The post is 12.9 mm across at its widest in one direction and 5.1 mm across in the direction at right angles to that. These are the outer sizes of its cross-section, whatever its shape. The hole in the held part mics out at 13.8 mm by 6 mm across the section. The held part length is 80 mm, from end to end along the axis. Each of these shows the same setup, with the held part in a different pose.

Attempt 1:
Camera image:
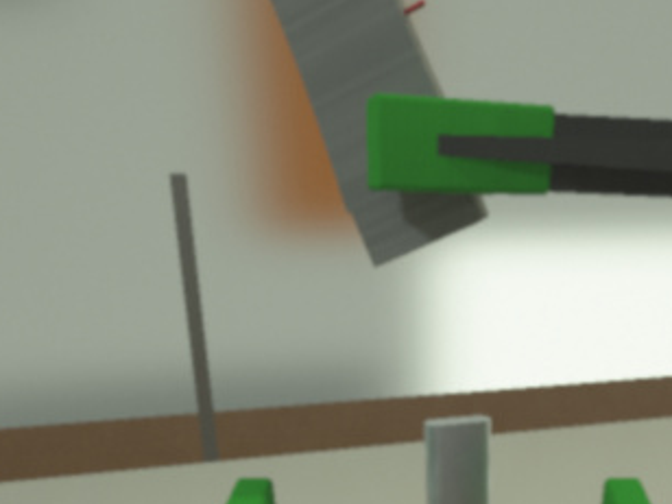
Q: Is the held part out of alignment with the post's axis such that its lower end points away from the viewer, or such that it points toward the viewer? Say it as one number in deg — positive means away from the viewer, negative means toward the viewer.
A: 2
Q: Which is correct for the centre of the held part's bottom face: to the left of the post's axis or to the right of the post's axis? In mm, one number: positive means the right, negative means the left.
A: -4
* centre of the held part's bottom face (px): (432, 241)
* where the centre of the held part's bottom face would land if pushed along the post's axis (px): (436, 413)

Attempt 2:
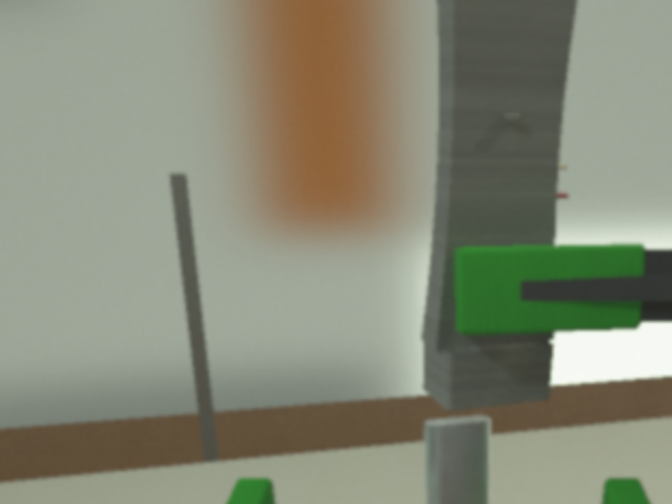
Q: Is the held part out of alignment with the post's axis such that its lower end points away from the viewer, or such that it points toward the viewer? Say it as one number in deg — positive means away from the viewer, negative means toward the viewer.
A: 8
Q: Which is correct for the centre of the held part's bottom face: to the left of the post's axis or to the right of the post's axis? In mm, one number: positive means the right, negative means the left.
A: 5
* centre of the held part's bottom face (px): (485, 394)
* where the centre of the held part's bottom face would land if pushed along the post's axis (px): (485, 418)

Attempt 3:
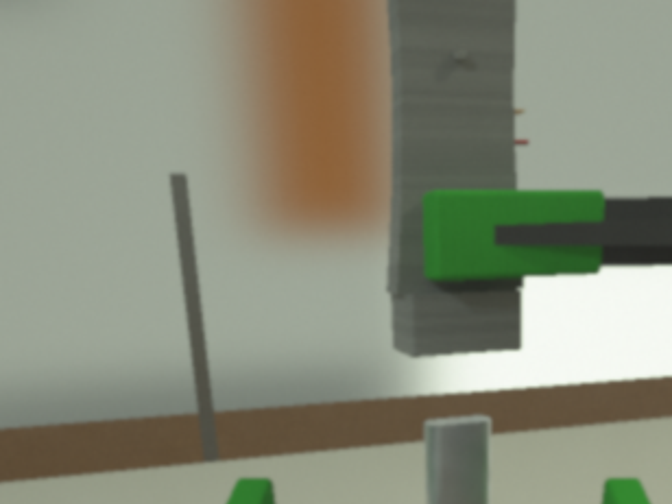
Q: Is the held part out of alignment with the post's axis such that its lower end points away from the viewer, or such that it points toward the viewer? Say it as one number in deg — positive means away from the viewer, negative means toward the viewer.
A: 0
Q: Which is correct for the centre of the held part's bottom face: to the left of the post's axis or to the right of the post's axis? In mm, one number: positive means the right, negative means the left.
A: 0
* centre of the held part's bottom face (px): (456, 349)
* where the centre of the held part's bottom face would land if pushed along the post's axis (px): (457, 420)
